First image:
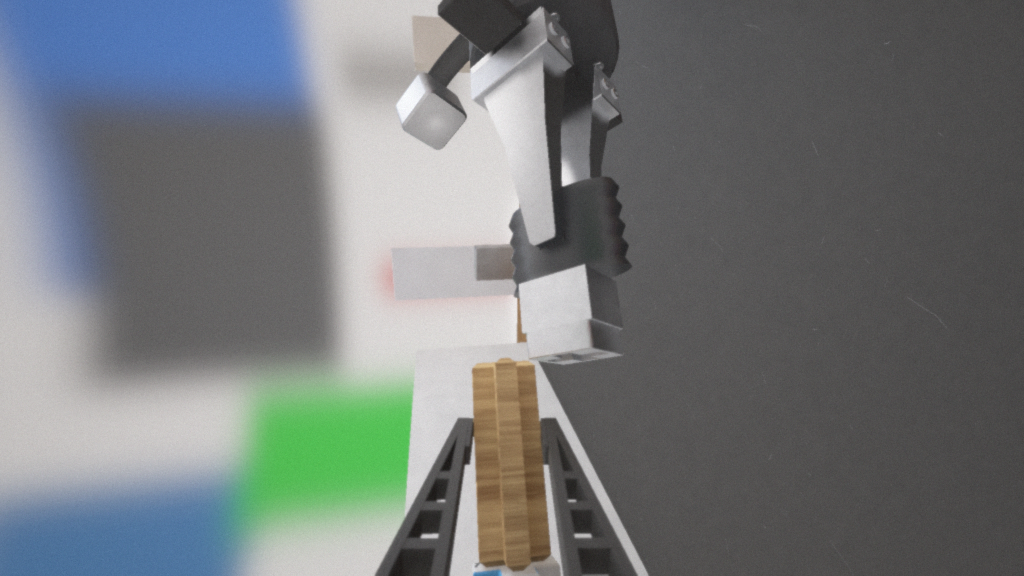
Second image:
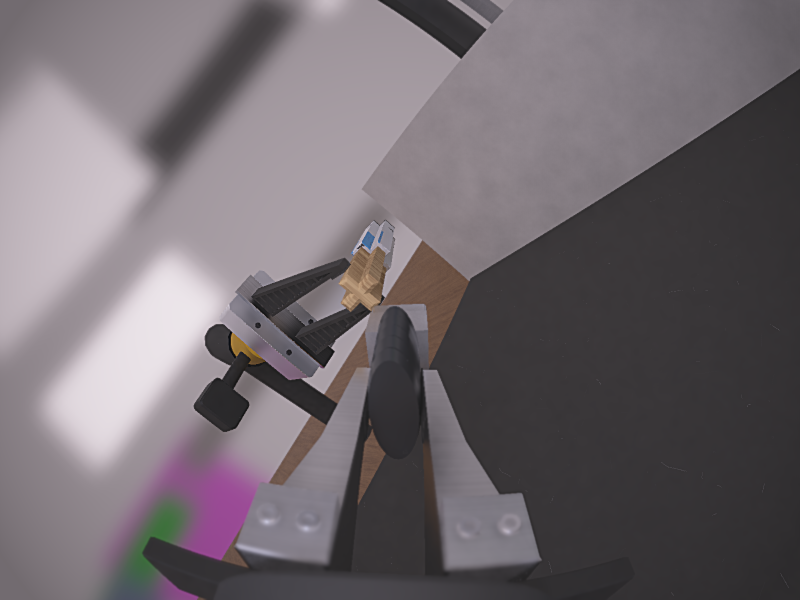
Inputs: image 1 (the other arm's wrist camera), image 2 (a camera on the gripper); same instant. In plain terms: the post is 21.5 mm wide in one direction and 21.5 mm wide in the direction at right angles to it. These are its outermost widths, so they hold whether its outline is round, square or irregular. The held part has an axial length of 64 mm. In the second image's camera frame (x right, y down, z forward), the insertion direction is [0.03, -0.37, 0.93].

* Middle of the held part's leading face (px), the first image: (576,357)
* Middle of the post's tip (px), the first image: (502,362)
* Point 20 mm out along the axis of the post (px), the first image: (499,307)
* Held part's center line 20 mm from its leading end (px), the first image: (570,303)
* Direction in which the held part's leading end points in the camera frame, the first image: [0.06, 0.95, -0.31]
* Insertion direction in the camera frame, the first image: [0.07, 0.94, -0.34]
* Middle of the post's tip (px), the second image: (358,294)
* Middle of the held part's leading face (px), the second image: (400,328)
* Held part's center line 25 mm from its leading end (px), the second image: (398,355)
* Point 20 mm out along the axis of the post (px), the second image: (353,311)
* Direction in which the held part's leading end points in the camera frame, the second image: [0.05, -0.39, 0.92]
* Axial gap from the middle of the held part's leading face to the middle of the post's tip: 0.7 mm
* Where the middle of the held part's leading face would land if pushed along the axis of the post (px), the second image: (400,327)
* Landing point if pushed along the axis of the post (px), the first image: (576,359)
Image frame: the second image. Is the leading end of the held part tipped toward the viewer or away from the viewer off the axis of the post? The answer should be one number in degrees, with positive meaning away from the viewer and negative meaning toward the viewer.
-1
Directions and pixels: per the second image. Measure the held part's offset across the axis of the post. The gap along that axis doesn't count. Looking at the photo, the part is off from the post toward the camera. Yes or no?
No
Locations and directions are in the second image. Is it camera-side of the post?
No.
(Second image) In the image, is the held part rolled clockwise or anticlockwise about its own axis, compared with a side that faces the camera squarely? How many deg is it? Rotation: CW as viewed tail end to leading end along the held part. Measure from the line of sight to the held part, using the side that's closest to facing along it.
7 deg anticlockwise
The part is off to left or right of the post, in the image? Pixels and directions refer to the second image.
Right
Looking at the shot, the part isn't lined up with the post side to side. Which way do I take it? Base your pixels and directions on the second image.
Left
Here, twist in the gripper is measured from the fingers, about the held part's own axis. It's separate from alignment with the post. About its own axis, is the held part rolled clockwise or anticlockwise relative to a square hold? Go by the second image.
Anticlockwise
